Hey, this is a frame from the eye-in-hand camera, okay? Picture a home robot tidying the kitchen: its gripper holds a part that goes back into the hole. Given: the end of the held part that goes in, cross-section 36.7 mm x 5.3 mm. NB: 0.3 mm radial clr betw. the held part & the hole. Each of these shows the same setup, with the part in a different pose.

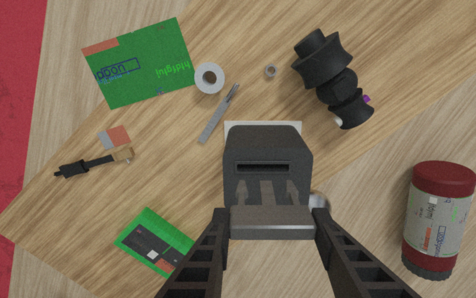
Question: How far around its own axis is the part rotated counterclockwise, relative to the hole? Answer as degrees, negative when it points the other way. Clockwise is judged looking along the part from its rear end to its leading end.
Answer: 0

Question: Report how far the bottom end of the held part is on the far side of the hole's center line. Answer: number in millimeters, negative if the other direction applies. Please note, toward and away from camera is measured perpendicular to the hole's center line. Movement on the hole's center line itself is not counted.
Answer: 0.0

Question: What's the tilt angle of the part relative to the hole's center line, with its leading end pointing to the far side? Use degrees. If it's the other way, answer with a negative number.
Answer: 0

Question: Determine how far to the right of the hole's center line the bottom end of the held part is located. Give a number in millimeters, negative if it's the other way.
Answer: 0.0

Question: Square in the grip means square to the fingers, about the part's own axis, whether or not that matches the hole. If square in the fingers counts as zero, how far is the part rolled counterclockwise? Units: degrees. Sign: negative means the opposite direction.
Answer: 0

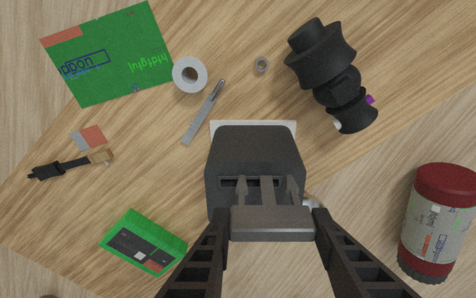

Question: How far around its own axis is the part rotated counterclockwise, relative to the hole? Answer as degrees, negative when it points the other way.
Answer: 0

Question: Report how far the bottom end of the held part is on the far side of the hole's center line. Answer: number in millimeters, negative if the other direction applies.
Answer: -4.1

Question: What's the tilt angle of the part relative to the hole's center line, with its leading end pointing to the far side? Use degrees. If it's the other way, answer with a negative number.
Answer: 0

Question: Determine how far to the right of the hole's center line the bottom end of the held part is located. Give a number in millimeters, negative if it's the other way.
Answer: 10.2

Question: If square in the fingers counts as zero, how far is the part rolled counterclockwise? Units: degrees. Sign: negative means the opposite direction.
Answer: 0

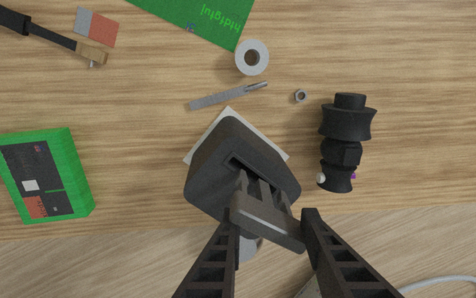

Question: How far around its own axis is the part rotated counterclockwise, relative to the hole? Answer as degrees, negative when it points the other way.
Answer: 10

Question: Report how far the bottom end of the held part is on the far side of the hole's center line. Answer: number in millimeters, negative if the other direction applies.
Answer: 5.3

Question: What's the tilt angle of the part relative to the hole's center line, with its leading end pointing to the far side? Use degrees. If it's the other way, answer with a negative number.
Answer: 0

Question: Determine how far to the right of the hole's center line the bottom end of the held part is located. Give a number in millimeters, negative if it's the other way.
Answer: 3.8

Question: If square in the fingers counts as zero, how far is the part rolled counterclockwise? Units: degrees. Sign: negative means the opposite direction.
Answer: -31
